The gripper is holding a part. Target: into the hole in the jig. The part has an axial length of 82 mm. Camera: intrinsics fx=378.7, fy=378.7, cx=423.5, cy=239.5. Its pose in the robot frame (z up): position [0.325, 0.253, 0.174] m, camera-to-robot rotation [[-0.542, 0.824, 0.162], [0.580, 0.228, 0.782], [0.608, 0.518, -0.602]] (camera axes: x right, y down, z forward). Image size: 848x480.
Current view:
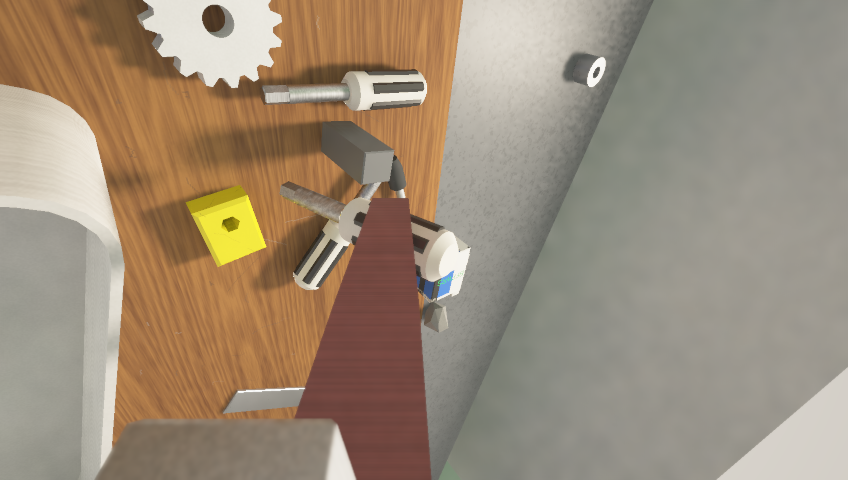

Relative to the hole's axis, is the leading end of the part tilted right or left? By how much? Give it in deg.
left, 17°
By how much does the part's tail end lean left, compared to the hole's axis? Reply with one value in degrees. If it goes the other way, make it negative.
-17
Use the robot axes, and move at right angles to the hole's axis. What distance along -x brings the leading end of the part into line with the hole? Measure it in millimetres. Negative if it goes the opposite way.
-29.9
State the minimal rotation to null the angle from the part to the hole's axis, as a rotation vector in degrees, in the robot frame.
[10, 14, 0]
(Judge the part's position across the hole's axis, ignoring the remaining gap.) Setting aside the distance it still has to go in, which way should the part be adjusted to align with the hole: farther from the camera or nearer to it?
Farther
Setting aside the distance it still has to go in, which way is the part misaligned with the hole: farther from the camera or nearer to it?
Nearer
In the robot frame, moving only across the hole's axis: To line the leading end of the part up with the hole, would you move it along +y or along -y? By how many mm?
-y, 4.5 mm
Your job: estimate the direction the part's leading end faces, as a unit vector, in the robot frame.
[0.24, -0.16, -0.96]
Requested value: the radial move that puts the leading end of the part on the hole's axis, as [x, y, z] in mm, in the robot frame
[29.9, -4.5, 0.0]
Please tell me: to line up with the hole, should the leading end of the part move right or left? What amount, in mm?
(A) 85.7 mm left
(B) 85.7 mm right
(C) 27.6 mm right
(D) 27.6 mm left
D
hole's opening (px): (230, 224)
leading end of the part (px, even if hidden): (286, 189)
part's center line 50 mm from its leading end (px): (373, 227)
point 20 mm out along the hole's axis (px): (244, 247)
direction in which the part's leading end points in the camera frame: [-0.81, -0.34, 0.49]
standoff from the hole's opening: 18.2 mm
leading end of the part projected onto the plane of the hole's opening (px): (270, 172)
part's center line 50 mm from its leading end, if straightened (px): (342, 253)
